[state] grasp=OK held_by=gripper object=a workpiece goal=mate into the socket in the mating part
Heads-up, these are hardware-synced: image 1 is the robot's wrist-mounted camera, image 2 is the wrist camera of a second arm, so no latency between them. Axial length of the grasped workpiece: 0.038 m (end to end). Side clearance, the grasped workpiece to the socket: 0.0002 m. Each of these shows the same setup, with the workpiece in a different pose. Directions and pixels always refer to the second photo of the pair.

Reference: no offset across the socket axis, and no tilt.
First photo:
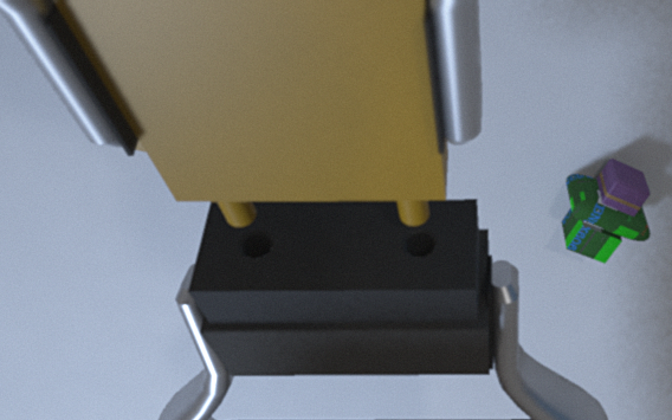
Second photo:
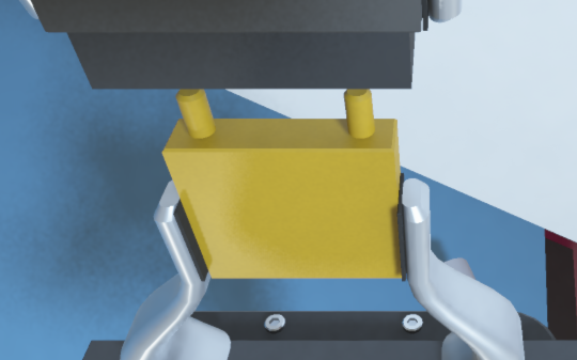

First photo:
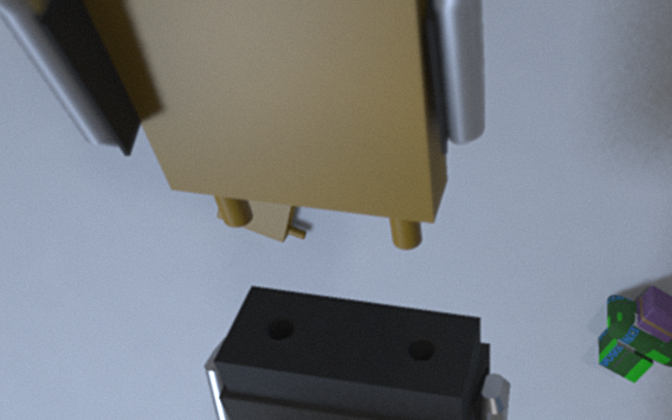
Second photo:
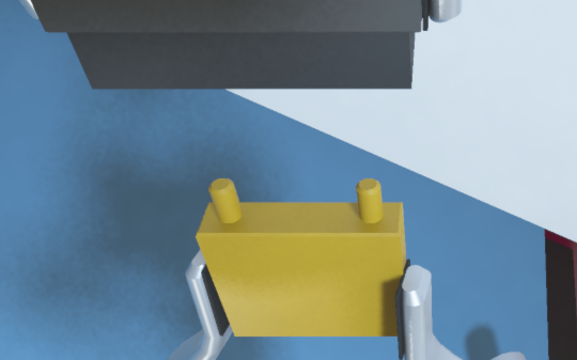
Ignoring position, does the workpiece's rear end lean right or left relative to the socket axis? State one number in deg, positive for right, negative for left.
0.0
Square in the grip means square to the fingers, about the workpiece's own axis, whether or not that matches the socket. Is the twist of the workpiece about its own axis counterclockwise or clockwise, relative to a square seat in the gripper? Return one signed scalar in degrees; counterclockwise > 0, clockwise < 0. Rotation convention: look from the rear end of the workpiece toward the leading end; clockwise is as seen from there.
-9.5
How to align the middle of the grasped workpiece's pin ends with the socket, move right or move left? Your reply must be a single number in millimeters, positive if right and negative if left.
0.0
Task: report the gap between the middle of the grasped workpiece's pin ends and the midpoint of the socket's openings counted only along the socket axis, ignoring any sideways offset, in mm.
24.5 mm

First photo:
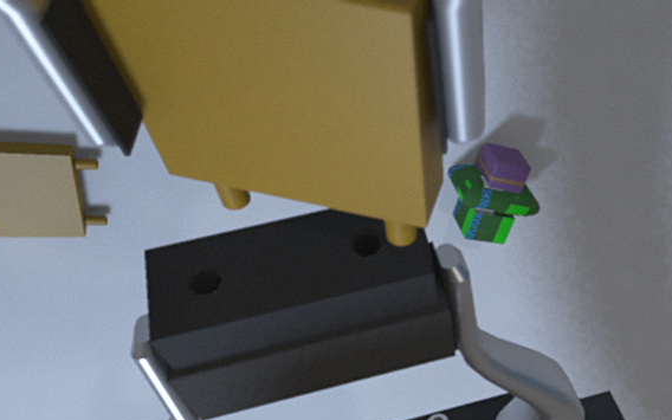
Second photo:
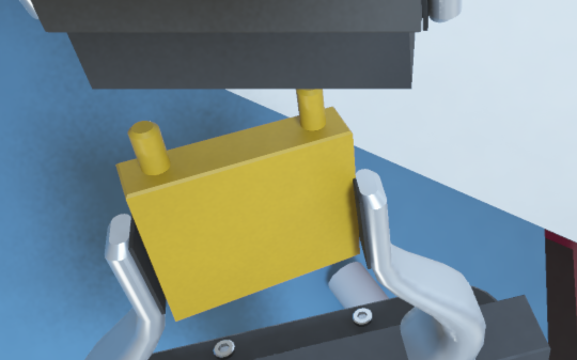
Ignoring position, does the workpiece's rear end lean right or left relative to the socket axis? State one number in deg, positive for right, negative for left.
-2.8
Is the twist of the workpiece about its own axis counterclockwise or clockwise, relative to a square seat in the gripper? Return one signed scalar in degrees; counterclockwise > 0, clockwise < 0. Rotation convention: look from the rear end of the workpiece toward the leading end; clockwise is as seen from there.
-13.0
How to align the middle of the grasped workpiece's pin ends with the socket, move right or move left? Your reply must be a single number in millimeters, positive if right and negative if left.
6.5
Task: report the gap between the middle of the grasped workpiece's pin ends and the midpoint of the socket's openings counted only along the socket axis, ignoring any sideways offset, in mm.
8.1 mm
